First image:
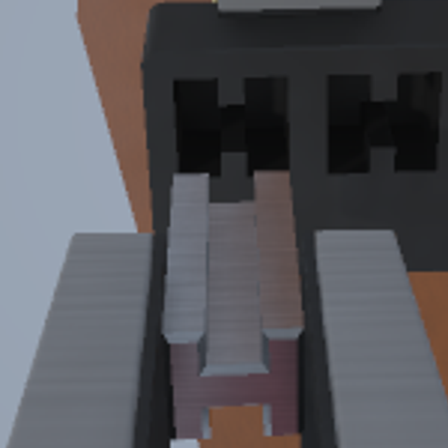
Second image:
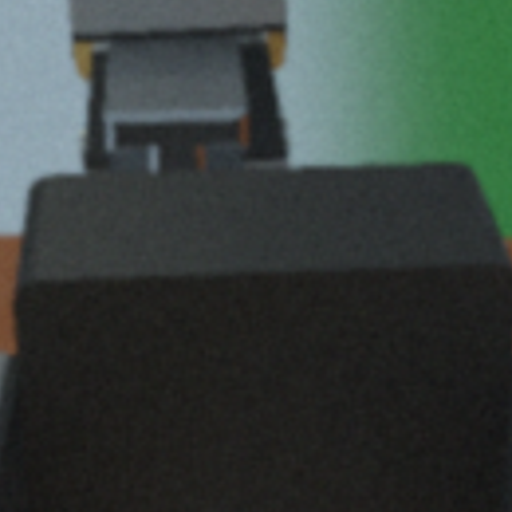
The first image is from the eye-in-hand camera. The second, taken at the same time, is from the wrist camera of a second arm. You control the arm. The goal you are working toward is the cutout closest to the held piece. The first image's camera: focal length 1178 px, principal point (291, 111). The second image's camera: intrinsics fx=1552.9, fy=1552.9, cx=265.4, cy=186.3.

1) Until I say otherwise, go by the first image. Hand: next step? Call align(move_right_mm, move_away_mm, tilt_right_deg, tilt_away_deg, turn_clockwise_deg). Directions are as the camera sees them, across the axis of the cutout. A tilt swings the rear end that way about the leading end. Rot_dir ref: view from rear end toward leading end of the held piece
align(0.0, -0.6, 0, 0, 0)
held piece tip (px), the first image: (233, 218)
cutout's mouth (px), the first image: (232, 128)
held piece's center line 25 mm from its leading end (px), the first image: (234, 362)
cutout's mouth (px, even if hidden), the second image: (176, 292)
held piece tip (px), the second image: (178, 177)
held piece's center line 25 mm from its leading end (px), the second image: (173, 70)
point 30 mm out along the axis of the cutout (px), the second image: (169, 131)
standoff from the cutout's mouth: 20 mm
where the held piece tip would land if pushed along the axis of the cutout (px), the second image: (183, 292)
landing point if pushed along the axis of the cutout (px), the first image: (232, 132)
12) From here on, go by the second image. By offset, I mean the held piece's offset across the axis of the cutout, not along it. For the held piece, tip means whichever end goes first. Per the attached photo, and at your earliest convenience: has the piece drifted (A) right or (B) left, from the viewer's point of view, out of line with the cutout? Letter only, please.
A
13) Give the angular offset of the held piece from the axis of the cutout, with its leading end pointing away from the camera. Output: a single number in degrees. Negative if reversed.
0
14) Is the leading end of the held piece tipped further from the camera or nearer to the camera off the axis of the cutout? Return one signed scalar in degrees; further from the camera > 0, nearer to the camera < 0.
0
